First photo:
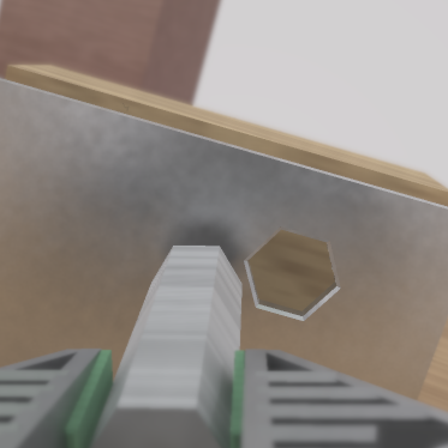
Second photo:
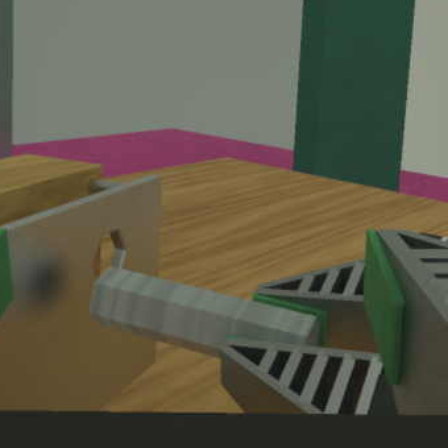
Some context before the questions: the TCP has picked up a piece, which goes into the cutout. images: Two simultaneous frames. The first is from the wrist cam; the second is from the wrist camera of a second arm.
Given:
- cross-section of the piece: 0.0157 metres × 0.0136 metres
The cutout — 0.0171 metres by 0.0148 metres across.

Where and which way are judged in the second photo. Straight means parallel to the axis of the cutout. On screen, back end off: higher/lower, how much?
Lower, 2°
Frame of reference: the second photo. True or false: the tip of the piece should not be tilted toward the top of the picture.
True
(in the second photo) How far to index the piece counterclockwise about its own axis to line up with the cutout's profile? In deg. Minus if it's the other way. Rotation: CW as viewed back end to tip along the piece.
-15
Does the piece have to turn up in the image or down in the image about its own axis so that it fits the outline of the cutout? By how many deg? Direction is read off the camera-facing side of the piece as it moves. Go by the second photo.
15° up
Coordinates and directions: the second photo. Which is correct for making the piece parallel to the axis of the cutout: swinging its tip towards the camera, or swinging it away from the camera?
away
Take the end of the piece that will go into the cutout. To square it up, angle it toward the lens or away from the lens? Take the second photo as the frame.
Away from the lens
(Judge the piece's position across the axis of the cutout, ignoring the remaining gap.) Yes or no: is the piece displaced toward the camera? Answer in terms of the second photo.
Yes
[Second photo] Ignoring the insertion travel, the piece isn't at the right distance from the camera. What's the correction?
Move it farther from the camera.
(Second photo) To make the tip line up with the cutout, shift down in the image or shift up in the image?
up
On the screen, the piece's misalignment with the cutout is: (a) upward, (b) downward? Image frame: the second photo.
(b) downward
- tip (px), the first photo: (196, 283)
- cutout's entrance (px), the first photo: (292, 274)
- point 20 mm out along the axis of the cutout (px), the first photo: (296, 308)
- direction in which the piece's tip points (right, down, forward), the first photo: [0.03, -0.27, 0.96]
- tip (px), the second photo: (104, 295)
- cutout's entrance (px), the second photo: (109, 258)
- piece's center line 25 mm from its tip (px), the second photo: (189, 317)
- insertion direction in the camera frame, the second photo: [-0.92, -0.10, 0.38]
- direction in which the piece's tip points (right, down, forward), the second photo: [-0.93, -0.14, 0.35]
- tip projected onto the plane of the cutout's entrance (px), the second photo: (76, 288)
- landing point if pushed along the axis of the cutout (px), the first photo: (201, 269)
